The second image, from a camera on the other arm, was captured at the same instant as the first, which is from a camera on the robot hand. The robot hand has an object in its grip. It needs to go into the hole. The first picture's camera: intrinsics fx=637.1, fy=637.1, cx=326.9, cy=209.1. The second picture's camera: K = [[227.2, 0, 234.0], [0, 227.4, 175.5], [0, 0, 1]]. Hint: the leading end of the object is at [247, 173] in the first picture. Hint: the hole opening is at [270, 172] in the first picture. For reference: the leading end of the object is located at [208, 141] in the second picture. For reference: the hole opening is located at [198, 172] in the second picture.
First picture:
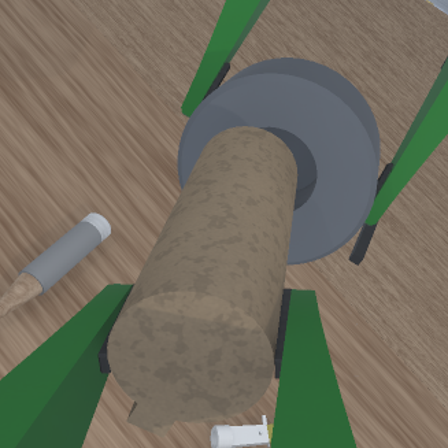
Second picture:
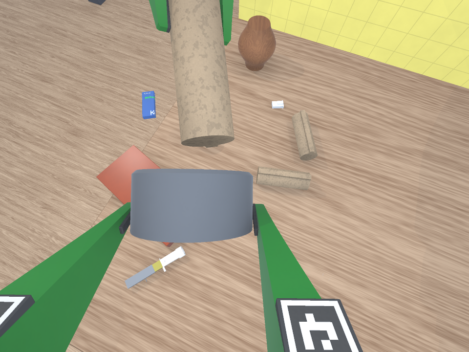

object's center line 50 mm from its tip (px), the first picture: [218, 269]
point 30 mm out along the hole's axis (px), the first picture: [248, 210]
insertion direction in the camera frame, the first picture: [0.11, -0.38, 0.92]
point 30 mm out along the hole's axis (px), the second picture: [199, 116]
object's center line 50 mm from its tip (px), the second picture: [198, 48]
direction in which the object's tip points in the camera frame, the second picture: [0.11, 0.99, -0.03]
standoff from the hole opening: 15.9 mm
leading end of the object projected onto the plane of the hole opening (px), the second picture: [207, 171]
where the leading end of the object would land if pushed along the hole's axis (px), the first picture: [259, 156]

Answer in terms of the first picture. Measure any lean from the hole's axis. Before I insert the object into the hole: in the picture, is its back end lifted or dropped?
Dropped

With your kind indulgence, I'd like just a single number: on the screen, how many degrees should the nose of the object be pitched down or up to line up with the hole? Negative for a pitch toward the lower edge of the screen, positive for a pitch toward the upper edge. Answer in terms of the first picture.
-4°

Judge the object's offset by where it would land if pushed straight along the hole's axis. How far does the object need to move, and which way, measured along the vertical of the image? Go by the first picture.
5.0 mm toward the bottom

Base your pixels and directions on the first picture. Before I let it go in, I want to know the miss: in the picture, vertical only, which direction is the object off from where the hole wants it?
Up

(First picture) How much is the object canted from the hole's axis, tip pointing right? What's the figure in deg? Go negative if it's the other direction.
-6

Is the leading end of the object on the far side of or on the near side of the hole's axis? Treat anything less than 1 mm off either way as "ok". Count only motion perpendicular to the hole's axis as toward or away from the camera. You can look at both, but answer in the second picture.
near side

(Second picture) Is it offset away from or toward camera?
Toward
